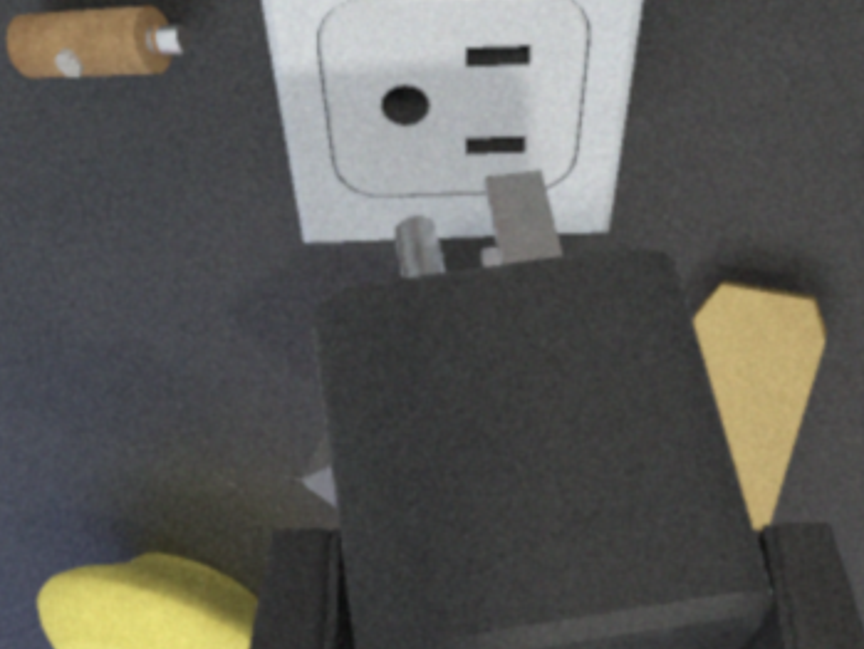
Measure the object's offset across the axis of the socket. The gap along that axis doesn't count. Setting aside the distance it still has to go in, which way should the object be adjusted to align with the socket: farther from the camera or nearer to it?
Nearer
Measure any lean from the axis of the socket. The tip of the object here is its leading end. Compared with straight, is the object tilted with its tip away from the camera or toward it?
It's tilted with its tip toward the camera.
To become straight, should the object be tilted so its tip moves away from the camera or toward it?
It should be tilted so its tip moves away from the camera.
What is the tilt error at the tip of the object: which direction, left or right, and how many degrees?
Left, 7°
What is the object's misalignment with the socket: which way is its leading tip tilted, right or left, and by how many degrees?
Left, 7 degrees
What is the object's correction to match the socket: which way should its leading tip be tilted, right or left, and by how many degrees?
Right, 7 degrees
